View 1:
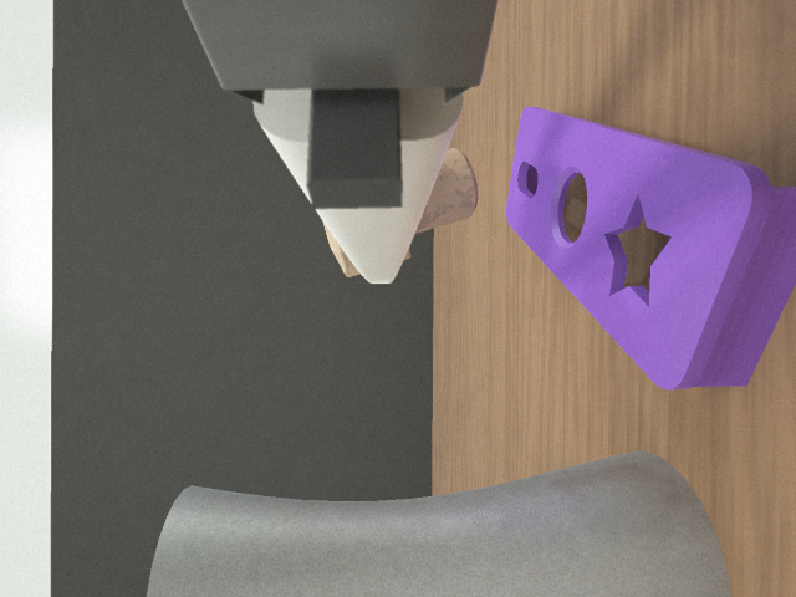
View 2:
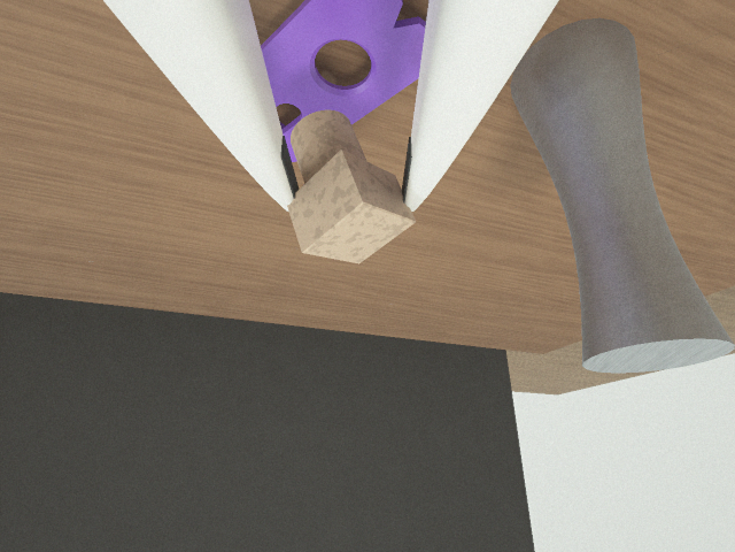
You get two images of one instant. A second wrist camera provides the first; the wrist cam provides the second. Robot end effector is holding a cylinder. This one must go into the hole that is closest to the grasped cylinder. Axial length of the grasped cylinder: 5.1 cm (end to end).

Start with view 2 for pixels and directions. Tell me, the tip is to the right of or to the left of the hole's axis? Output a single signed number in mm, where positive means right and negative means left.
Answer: -8.3
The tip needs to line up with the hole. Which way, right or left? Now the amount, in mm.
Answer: right, 8.3 mm
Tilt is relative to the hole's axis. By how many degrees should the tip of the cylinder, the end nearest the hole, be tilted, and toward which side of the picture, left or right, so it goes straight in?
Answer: 19° to the right
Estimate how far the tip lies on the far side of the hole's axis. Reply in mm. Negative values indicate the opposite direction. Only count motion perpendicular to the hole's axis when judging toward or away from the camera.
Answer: -1.0
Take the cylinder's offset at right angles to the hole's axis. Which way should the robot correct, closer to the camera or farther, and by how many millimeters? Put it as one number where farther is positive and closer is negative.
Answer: +1.0 mm
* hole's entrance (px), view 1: (567, 207)
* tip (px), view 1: (464, 182)
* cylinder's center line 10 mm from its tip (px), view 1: (438, 189)
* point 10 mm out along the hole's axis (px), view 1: (540, 207)
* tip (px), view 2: (320, 131)
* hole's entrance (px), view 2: (343, 69)
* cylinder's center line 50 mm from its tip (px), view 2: (360, 235)
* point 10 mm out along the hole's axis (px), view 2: (342, 85)
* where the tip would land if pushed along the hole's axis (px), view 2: (324, 65)
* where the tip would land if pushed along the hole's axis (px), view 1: (566, 185)
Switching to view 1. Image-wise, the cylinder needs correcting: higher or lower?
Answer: Lower
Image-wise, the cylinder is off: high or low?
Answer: High
